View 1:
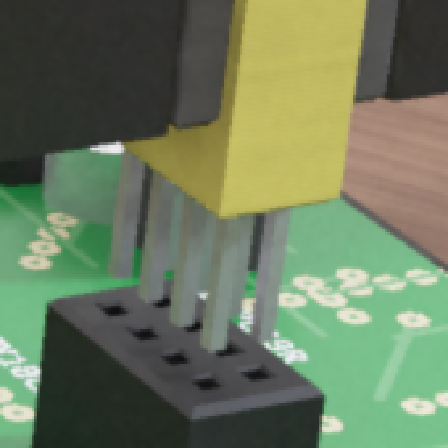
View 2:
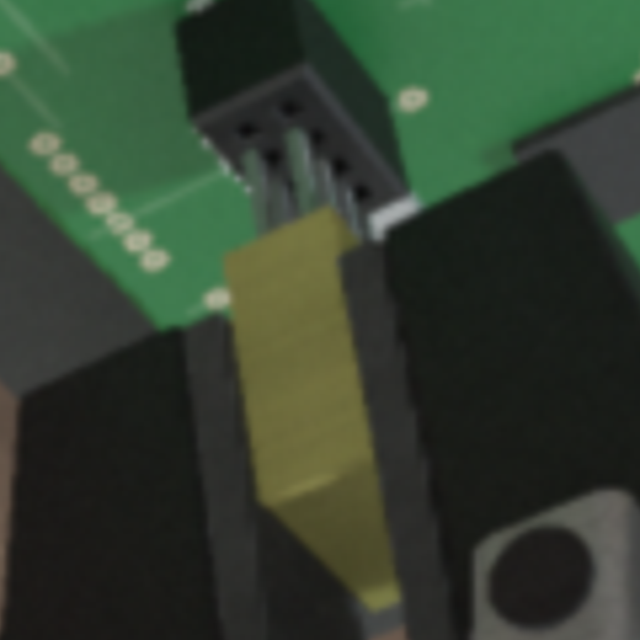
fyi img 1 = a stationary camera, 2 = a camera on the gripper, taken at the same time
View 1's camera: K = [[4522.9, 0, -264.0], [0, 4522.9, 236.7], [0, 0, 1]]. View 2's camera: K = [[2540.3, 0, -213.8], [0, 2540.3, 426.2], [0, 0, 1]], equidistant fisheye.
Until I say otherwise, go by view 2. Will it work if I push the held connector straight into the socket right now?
Yes. It's lined up and straight, so guide it straight in.
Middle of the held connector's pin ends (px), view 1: (189, 306)
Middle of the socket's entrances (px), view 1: (185, 340)
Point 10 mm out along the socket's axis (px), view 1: (210, 132)
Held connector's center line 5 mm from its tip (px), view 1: (202, 202)
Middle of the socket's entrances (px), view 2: (303, 164)
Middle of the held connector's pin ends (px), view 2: (308, 187)
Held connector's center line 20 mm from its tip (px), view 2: (367, 495)
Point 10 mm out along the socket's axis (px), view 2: (331, 308)
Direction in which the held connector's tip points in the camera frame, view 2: [-0.01, -0.78, 0.63]
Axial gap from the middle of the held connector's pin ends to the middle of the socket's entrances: 1.7 mm
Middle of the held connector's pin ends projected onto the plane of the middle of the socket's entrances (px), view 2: (304, 164)
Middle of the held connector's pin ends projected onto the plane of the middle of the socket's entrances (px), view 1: (185, 340)
